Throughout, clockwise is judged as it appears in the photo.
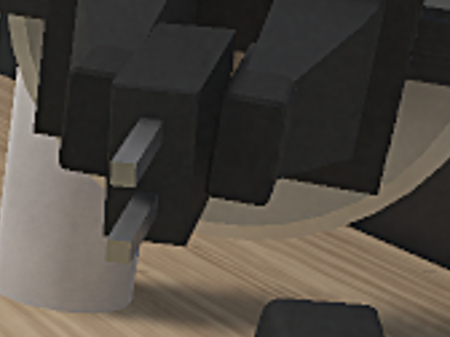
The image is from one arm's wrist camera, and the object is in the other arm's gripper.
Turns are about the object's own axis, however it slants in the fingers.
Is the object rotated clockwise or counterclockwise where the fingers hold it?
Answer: counterclockwise

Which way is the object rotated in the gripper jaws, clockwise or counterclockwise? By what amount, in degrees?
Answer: counterclockwise, 4°
